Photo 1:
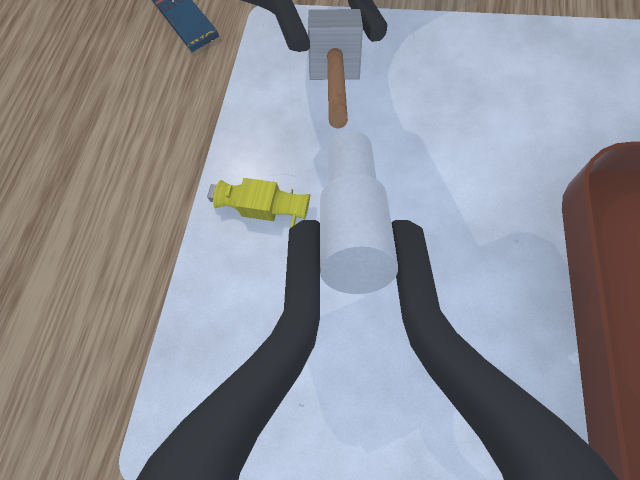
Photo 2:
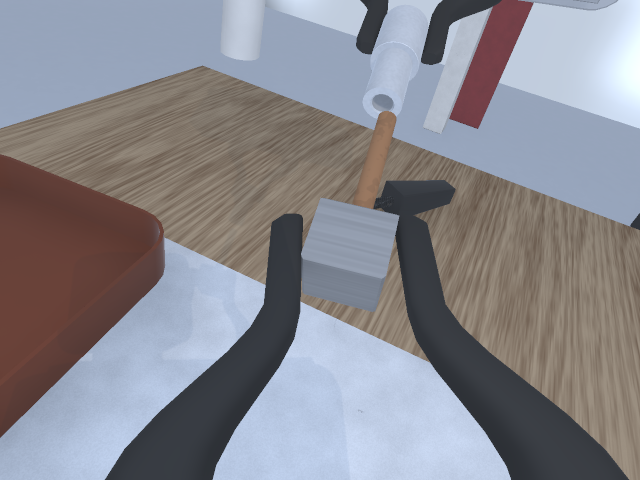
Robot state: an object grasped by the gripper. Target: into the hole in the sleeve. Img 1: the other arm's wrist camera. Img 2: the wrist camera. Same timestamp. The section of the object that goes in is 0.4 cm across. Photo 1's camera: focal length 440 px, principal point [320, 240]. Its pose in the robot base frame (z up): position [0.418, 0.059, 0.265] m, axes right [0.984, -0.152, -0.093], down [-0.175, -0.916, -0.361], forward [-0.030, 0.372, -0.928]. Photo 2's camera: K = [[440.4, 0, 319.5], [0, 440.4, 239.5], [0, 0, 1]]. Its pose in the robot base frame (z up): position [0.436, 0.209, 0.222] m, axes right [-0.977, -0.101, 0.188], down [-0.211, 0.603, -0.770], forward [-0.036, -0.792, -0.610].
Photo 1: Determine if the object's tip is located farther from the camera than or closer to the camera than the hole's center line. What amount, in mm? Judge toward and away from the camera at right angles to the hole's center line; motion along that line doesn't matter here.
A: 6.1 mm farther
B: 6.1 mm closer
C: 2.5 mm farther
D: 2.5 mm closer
D
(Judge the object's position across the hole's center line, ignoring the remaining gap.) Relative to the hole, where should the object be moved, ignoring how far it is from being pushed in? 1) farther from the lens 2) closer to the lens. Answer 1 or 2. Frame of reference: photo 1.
1
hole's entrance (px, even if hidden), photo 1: [349, 149]
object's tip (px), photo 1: [338, 120]
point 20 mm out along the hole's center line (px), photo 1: [345, 98]
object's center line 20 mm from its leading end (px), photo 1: [335, 73]
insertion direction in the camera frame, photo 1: [0.00, 0.74, -0.67]
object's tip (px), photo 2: [387, 118]
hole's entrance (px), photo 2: [382, 104]
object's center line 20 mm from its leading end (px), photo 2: [367, 187]
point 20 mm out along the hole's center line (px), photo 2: [363, 167]
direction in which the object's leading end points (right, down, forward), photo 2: [0.27, -0.81, 0.52]
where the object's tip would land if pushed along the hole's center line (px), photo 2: [393, 97]
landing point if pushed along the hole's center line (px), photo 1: [339, 139]
